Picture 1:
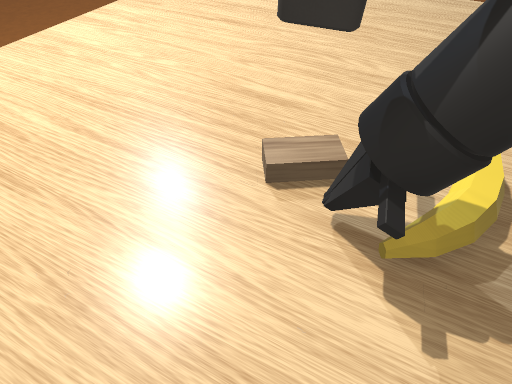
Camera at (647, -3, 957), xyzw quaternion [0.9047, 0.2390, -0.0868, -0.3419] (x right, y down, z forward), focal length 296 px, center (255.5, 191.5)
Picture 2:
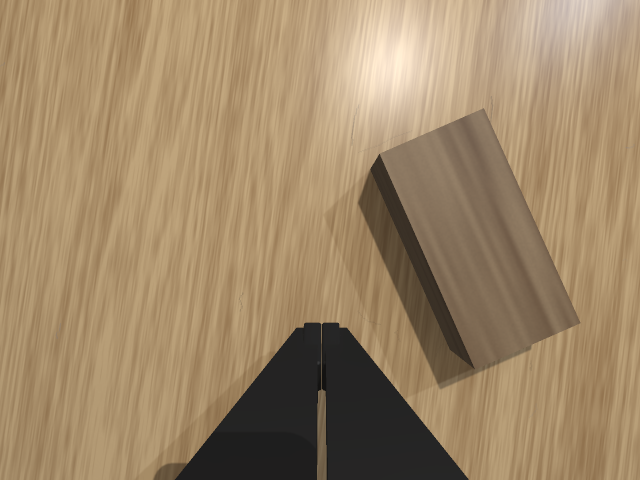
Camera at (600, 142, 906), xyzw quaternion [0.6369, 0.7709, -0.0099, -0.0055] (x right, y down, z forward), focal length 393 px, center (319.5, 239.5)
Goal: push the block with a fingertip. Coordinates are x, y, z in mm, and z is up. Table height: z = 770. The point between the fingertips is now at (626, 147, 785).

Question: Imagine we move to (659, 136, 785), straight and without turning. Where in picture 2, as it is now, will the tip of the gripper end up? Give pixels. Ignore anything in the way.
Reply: (264, 434)

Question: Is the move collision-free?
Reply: Yes
